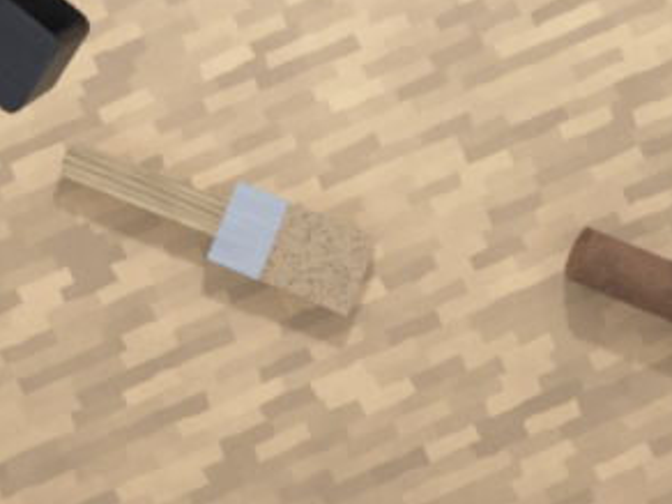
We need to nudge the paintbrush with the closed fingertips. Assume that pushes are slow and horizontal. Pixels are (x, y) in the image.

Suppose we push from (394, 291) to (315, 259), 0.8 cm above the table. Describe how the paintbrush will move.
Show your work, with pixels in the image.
In the image, it goes mostly left.
The center of mass is at (233, 225).
The push's line passes through the center of mass.
Pushing left, through the center of mass, slides it with almost no turn.
Answer: It slides along with almost no turn.
